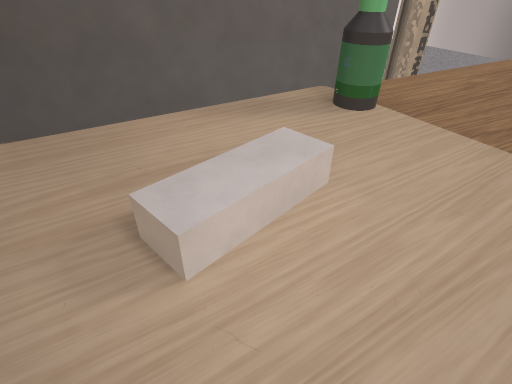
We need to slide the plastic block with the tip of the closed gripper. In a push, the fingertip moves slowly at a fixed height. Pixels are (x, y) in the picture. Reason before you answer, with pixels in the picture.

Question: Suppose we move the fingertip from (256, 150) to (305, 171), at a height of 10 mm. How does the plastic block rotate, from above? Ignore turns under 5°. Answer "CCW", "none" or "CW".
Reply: Center of mass: (245, 187)
Looking along the push, its line passes 53 mm left of the center of mass.
Pushing on the left turns it clockwise.
Answer: CW
